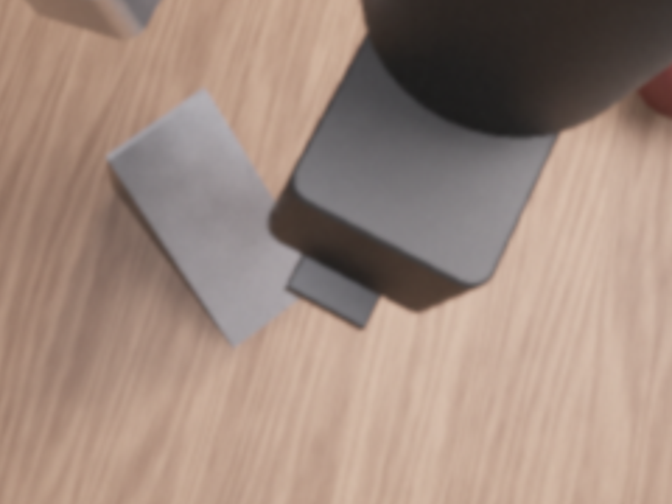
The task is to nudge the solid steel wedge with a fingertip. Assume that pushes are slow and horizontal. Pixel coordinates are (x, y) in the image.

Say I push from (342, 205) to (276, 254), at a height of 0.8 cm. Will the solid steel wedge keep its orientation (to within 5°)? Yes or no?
No
